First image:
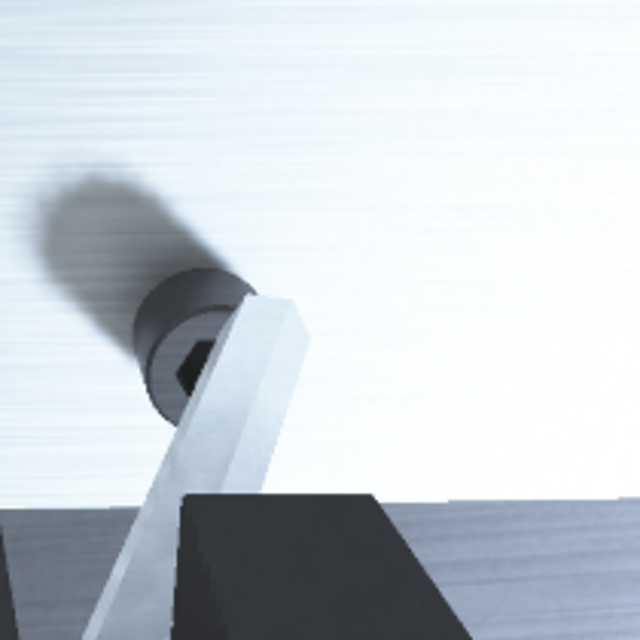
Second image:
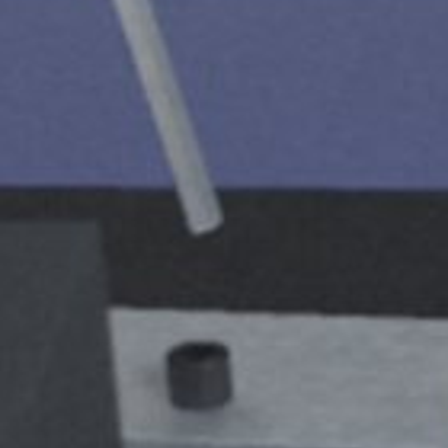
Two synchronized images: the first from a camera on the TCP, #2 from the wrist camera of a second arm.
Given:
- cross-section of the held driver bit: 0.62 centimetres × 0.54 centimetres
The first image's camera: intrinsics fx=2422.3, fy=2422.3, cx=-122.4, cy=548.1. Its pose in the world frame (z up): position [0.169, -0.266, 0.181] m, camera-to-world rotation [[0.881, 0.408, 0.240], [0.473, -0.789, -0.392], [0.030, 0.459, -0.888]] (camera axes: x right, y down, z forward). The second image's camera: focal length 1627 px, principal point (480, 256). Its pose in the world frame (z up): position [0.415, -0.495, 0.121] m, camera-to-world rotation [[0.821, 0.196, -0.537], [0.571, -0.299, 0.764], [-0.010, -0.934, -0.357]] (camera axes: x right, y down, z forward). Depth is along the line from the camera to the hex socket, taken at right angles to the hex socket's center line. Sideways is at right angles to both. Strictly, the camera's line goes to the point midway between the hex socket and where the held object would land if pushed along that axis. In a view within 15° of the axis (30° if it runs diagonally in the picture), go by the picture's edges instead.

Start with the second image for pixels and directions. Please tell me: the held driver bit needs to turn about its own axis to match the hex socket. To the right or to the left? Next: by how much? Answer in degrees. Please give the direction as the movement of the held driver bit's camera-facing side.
Right, 1°
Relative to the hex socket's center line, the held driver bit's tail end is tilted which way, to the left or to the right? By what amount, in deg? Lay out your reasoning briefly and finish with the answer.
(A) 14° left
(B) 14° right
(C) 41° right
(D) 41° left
Leading end at (207, 227)
30 mm back along its center line: (149, 58)
If it were straight, that would be at (194, 55)
The difference has a component of 44.7 px to the left
At about 6.13 px/mm, that's 44.7 / 6.13 = 7.3 mm
Its tail end leans asin(7.3 / 30) = 14° that way, so its leading end points to the right
=> A
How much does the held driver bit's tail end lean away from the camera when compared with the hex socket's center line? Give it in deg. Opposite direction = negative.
10
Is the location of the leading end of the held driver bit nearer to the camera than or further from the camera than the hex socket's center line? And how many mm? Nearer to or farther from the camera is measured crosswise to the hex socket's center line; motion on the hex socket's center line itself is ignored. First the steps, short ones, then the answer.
The second image: leading end at (207, 227), hex socket at (197, 352)
The first image: leading end at (266, 332), hex socket at (216, 373)
Let g be the gap along the axis, d the offset away from the second image's camera, and s the offset to the right in the second image
s ≈ 3.2 mm
In the second image it looks 21.2 mm out along the axis: 0.91 g + 0.4 d = 21.2
In the first image it looks -1.4 mm out along the axis: 0.42 g - 0.9 d + 0.09 s = -1.4
Solving: g = 18.6 mm, d = 10.6 mm
=> Further, 10.6 mm
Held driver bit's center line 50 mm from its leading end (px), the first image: (157, 613)
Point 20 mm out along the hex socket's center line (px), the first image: (259, 485)
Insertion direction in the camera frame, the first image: [-0.03, -0.46, 0.89]
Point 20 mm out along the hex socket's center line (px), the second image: (188, 241)
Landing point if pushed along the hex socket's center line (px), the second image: (214, 326)
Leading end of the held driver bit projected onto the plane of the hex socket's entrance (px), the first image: (224, 239)
